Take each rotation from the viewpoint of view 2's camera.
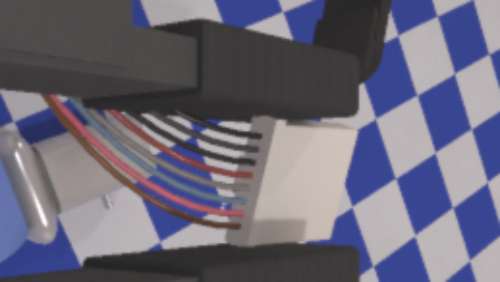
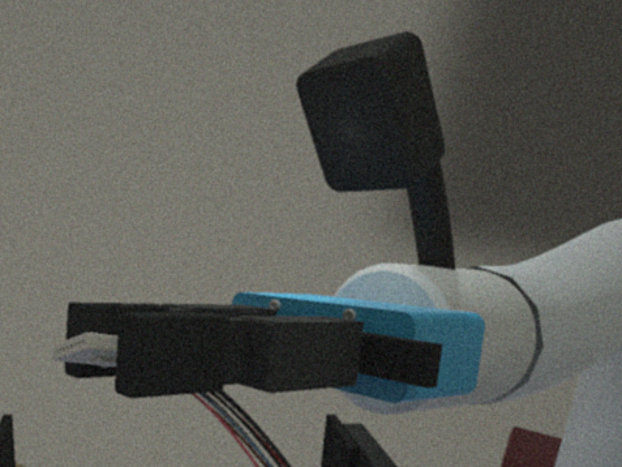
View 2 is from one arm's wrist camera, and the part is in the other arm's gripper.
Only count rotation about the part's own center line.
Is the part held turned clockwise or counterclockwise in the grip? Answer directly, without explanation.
counterclockwise
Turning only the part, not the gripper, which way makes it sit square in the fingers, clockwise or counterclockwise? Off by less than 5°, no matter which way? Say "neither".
clockwise
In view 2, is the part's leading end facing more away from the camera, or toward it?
toward
